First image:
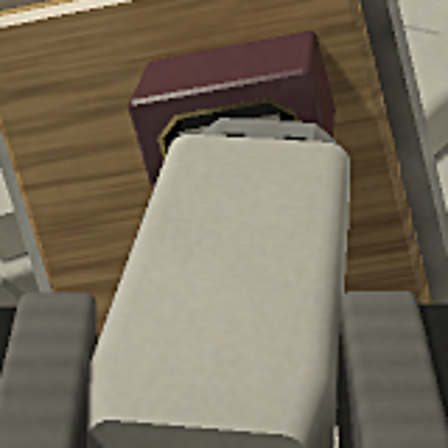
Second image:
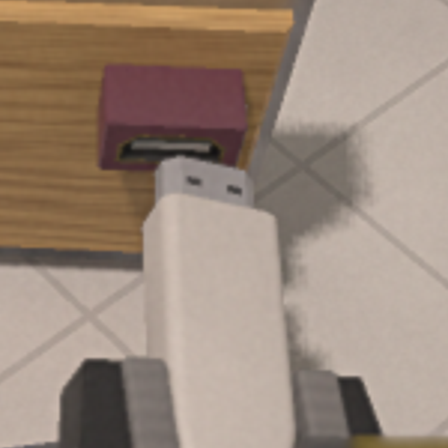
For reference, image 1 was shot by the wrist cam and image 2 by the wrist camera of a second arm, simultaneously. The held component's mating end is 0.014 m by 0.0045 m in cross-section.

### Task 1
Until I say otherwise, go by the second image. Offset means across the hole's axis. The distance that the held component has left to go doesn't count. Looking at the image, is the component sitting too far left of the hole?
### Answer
No

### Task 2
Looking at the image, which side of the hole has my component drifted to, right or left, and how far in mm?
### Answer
Right, 4.8 mm

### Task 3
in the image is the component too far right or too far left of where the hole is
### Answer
too far right

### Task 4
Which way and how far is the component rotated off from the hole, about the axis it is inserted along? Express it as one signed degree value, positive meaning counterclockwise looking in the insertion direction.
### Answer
-14.5°
